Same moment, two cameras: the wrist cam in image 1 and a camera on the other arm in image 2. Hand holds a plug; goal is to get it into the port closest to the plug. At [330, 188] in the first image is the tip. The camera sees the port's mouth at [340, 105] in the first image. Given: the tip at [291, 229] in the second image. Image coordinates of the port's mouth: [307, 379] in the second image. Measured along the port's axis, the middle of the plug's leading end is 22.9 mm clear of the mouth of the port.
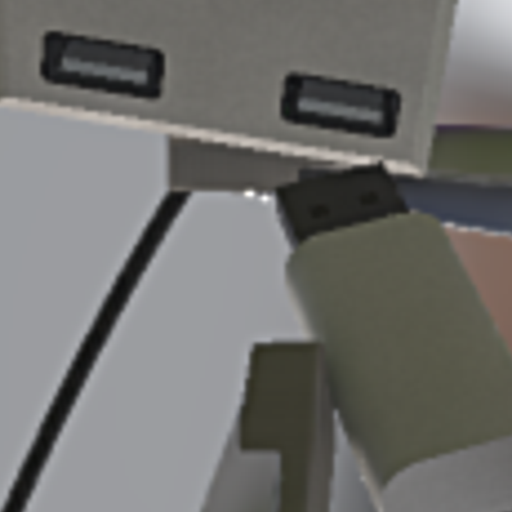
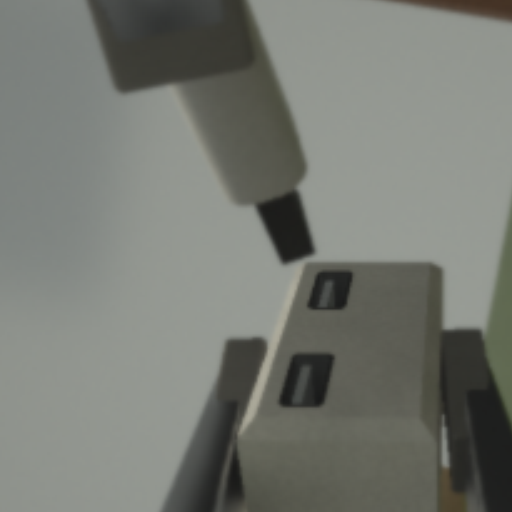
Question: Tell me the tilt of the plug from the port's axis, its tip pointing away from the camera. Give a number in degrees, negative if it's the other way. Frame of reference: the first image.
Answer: -11
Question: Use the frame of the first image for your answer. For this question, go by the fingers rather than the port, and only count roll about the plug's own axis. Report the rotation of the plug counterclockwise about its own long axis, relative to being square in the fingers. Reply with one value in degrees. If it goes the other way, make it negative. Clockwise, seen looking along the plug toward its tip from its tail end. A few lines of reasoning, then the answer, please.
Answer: Across its tip, its midline runs from [275, 202] to [384, 175]
Square in the fingers, that would run from [275, 203] to [384, 174]
So it's rolled about 1° clockwise
Answer: -1
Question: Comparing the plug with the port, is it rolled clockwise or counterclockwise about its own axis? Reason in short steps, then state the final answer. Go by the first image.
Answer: Across its tip, its midline runs from [275, 202] to [384, 175]
Matched to the port, that would run from [275, 190] to [383, 187]
So it's rolled about 15° counterclockwise
Answer: Counterclockwise
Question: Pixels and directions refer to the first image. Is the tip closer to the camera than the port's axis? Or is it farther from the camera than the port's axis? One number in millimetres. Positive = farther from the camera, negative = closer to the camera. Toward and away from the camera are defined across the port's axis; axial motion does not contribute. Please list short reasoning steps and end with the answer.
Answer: The first image: tip at [330, 188], port at [340, 105]
The second image: tip at [291, 229], port at [307, 379]
Let g be the gap along the axis, d the offset away from the first image's camera, and s the offset to the right in the first image
s ≈ 0.0 mm
In the first image it looks 8.7 mm out along the axis: 0.37 g + 0.93 d = 8.7
In the second image it looks 19.3 mm out along the axis: 0.84 g + 0.09 d - 0.53 s = 19.3
Solving: g = 23.0 mm, d = 0.2 mm
Answer: 0.2
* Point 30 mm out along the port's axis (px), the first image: [327, 216]
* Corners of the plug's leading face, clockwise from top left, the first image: [272, 185], [383, 158], [386, 192], [277, 219]
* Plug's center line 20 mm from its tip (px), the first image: [389, 311]
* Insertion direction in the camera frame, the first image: [-0.04, -0.52, 0.85]
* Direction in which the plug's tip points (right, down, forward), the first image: [-0.35, -0.67, 0.65]
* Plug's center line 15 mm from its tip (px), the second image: [252, 138]
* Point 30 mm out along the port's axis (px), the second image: [288, 177]
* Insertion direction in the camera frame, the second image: [0.03, 0.86, 0.52]
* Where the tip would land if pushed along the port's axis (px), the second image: [305, 379]
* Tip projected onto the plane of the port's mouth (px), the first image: [340, 107]
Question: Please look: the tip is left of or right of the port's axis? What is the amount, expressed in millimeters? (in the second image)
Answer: 0.2 mm left
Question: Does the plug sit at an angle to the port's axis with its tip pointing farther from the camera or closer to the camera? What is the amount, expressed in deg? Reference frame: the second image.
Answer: 19 deg farther
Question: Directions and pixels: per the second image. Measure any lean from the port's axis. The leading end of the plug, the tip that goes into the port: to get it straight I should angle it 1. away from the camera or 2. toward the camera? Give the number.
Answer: 2
